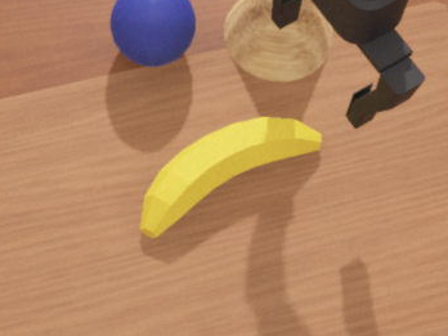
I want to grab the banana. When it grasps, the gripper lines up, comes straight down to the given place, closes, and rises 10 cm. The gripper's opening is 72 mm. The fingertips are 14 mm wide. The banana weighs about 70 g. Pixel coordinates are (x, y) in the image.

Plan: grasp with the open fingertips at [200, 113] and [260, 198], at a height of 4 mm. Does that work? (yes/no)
yes
